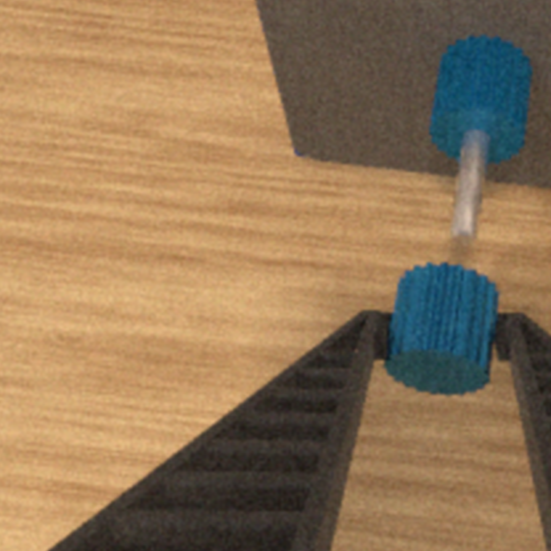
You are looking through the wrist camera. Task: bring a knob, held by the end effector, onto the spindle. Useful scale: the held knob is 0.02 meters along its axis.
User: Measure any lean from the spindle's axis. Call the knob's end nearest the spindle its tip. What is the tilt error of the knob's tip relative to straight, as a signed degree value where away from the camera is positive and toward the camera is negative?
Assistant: +6°
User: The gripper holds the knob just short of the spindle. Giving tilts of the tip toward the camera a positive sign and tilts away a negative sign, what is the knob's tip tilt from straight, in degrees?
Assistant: -6°
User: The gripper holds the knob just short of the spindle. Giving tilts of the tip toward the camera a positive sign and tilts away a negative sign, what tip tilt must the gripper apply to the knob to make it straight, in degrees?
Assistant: +6°
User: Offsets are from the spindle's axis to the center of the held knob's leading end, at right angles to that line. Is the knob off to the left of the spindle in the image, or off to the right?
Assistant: It's off to the left.
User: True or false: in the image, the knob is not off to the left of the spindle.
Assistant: False
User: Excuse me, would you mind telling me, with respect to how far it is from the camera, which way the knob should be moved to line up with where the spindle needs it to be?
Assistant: Nearer the camera
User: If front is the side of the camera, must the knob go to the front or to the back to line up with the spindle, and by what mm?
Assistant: To the front, 1.9 mm.
